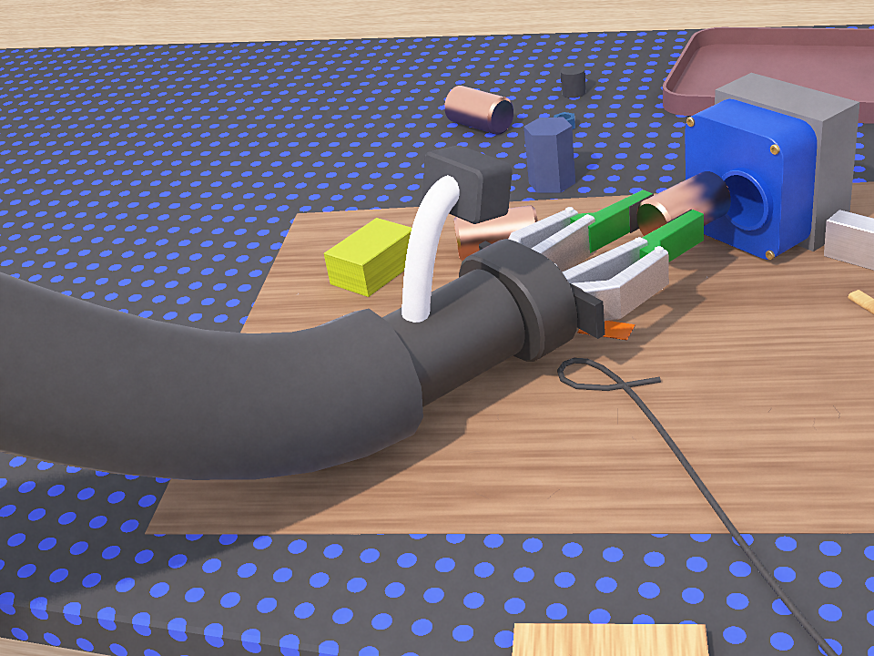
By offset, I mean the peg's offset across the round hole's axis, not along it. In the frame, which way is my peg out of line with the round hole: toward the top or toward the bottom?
top
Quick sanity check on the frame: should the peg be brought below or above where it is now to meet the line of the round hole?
Below
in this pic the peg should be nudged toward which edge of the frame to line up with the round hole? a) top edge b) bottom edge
b
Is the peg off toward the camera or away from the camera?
away from the camera
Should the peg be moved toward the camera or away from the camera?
toward the camera
